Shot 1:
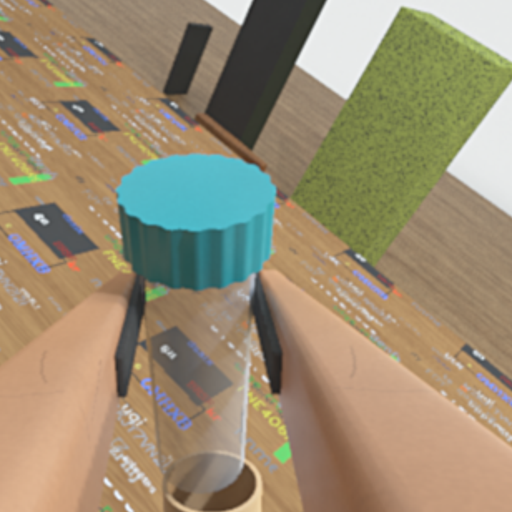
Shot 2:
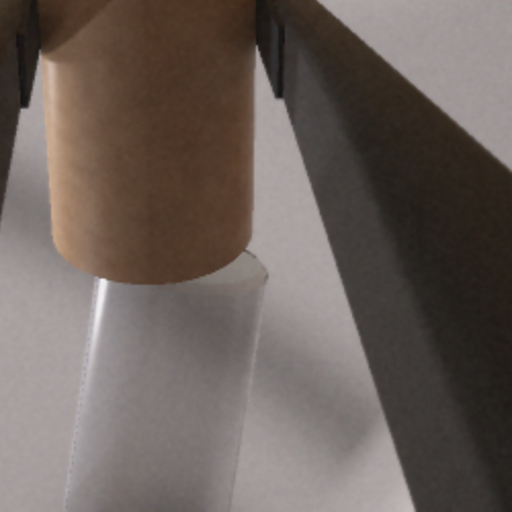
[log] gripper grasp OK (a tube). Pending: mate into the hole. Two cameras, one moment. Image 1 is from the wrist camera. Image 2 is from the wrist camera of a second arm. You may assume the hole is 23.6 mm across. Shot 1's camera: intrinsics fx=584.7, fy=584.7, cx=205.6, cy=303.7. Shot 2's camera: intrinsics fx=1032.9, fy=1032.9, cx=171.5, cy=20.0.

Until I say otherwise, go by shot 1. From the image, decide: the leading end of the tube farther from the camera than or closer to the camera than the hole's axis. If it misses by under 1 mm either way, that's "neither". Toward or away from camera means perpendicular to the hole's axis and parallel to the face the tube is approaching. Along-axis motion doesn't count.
Farther
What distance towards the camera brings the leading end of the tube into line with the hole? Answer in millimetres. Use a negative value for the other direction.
3.2
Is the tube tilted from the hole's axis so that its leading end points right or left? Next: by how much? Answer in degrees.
0°
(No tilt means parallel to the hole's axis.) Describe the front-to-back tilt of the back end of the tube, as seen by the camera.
Leaning toward the camera
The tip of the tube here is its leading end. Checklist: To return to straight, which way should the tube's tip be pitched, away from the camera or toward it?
The tip should be pitched 17° toward the camera.
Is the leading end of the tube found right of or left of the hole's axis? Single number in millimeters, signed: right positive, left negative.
-2.8
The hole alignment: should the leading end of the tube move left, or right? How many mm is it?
Right, 2.8 mm
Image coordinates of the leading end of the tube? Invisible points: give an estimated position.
(200, 457)
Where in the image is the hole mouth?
(211, 480)
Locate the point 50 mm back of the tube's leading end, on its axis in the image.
(198, 313)
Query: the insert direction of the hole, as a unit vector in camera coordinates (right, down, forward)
[0.01, 0.92, 0.39]
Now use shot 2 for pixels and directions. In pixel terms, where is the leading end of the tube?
(184, 253)
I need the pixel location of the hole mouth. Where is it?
(152, 225)
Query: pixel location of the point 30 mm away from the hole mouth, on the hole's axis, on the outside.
(157, 411)
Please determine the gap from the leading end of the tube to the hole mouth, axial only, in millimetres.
5.0 mm
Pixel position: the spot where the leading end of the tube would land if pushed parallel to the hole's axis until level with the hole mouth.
(184, 221)
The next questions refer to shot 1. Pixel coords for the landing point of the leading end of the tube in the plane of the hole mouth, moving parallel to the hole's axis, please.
(201, 473)
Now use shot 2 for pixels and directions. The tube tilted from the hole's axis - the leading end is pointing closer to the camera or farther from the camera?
Farther
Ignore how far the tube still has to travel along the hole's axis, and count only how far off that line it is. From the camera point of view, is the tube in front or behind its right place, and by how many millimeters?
Behind, 1.0 mm
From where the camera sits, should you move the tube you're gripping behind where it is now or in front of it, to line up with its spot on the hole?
In front
